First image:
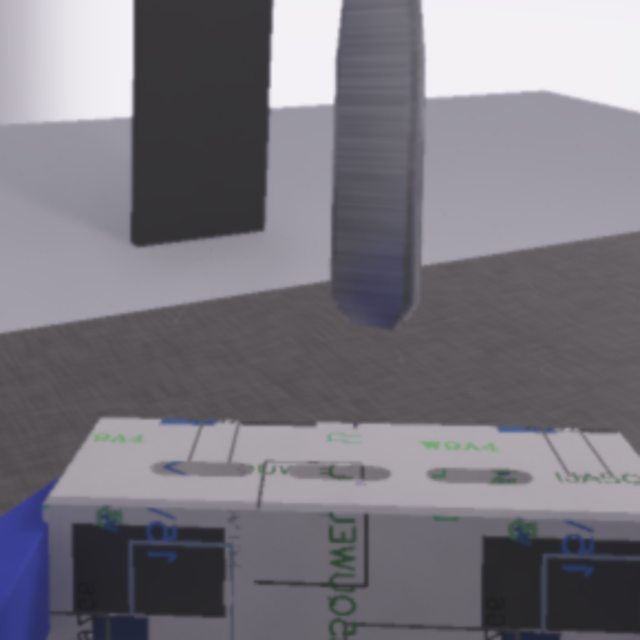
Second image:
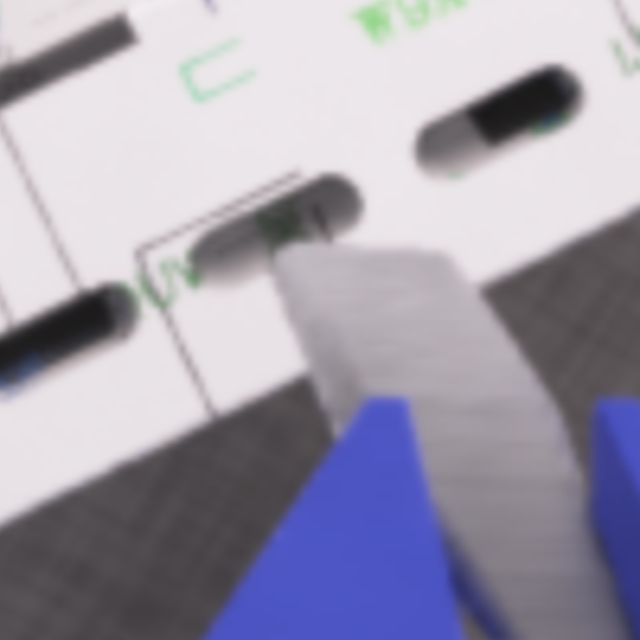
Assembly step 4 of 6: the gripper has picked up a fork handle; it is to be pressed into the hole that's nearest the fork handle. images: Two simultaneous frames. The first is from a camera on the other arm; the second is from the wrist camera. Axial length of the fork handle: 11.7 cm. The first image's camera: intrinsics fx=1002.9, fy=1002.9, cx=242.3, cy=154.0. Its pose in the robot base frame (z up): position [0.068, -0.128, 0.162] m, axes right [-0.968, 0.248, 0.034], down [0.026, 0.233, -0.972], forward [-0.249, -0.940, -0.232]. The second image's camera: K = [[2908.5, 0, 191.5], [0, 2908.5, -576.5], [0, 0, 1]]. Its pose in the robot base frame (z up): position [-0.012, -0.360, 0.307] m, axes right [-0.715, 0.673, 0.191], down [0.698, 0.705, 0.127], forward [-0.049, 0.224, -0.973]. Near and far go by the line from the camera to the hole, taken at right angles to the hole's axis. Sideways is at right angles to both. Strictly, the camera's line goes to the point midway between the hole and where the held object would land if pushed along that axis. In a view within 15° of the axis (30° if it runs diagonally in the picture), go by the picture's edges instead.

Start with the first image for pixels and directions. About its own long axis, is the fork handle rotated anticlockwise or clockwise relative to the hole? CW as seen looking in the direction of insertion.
clockwise
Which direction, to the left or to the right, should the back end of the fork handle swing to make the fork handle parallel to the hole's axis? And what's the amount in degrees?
left, 1°
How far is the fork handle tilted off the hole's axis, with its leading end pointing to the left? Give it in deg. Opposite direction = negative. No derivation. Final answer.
+1
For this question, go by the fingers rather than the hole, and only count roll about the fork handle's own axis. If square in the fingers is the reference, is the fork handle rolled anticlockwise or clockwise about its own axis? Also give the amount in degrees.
clockwise, 3°
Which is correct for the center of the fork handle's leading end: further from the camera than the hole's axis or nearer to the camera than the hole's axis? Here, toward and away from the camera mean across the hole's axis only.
further
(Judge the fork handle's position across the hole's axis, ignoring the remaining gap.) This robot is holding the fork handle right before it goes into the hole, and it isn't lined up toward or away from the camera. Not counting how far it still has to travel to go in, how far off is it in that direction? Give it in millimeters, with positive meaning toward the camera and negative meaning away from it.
-2 mm
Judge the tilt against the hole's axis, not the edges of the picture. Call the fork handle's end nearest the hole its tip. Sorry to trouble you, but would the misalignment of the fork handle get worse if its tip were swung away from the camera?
No
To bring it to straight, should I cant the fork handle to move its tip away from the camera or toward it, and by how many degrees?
Tip away from the camera, 3°
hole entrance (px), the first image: x=338, y=472
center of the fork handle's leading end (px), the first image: x=373, y=325
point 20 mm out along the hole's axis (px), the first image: x=338, y=340
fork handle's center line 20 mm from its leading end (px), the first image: x=376, y=190
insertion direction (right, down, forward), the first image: [0.01, 1.00, 0.08]
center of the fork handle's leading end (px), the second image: x=359, y=262
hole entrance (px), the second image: x=276, y=232
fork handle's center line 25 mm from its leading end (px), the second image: x=410, y=356
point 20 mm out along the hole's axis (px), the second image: x=305, y=308
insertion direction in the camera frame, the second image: [-0.08, -0.01, 1.00]
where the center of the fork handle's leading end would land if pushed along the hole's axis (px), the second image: x=323, y=183
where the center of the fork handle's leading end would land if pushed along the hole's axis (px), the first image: x=373, y=468
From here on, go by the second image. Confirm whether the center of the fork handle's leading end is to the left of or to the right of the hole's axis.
right
